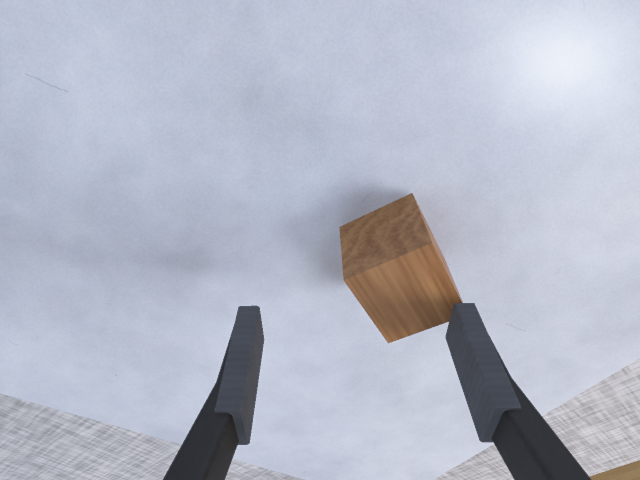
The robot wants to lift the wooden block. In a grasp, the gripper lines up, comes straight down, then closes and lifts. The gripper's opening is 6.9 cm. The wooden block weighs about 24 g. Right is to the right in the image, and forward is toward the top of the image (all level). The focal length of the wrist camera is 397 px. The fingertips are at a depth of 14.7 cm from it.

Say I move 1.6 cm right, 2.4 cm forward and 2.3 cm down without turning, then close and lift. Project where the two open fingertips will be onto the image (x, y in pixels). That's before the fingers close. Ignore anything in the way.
(304, 234) and (485, 232)

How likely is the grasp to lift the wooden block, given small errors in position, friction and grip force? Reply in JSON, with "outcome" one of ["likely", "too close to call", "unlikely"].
{"outcome": "likely"}

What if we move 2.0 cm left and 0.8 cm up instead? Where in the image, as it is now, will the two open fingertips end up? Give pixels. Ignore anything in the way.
(204, 340) and (399, 338)

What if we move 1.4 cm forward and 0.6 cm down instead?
(260, 283) and (451, 280)
